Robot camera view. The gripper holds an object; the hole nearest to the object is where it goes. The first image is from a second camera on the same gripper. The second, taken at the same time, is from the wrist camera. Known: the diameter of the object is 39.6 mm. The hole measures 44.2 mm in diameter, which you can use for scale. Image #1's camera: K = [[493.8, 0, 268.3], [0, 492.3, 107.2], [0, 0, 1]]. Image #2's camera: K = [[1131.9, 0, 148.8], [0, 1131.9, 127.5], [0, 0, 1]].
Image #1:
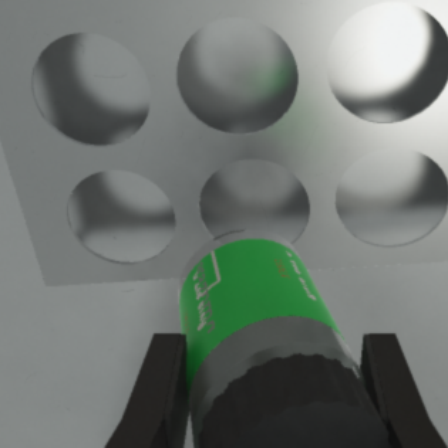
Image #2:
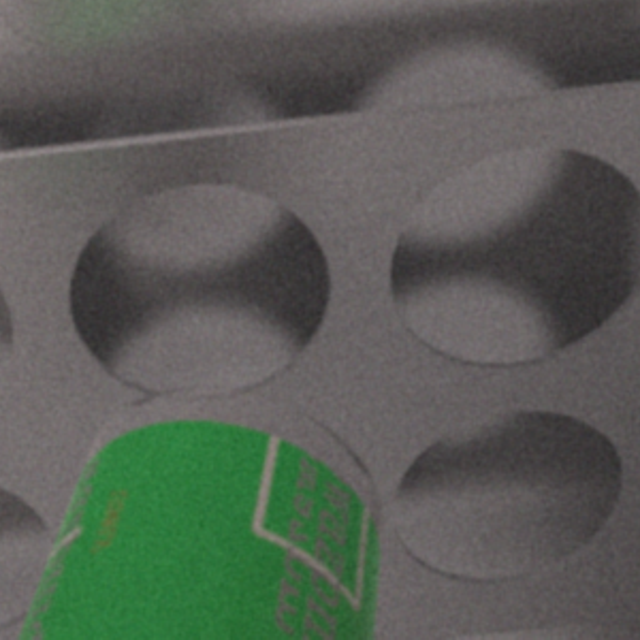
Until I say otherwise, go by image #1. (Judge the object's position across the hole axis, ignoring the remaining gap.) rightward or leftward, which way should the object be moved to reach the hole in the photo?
rightward

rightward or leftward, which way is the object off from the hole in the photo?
leftward

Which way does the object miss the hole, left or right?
left

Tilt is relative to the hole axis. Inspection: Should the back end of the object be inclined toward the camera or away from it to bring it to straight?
The back end should be inclined 6° away from the camera.

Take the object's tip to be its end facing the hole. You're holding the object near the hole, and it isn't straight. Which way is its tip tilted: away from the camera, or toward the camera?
away

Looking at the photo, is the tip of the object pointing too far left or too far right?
It's pointing too far left.

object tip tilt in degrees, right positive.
-15

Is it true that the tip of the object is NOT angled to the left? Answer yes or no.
no
